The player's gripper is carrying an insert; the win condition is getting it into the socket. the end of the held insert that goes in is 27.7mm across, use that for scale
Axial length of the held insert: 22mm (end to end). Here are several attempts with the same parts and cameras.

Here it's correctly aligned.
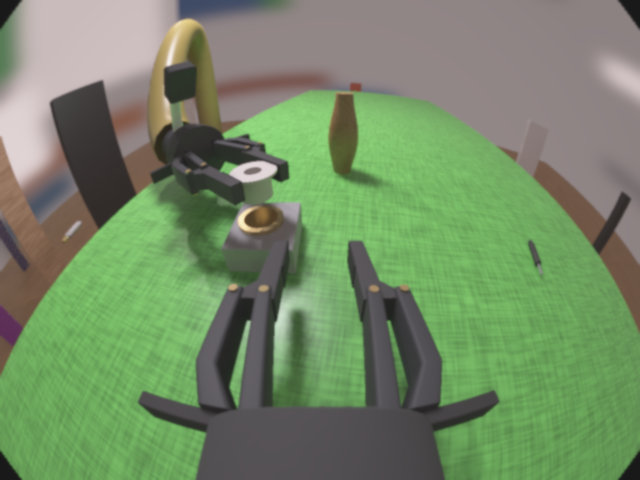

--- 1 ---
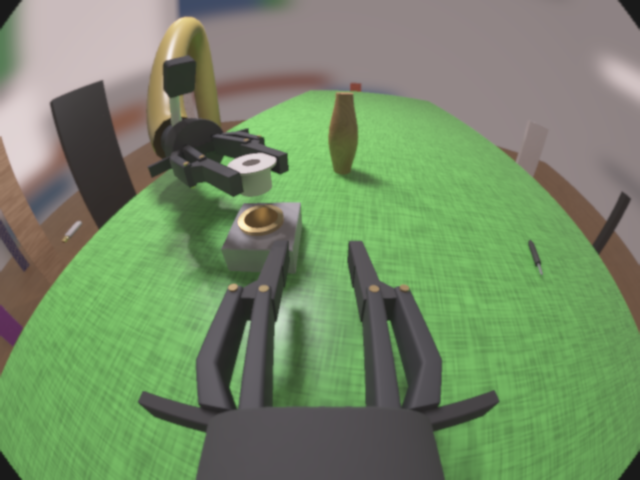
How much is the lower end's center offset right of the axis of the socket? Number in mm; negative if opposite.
0.0

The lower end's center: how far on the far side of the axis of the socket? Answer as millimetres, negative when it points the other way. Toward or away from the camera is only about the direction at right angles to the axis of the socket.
0.0
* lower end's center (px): (255, 187)
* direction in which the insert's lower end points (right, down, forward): [0.01, 0.75, 0.66]
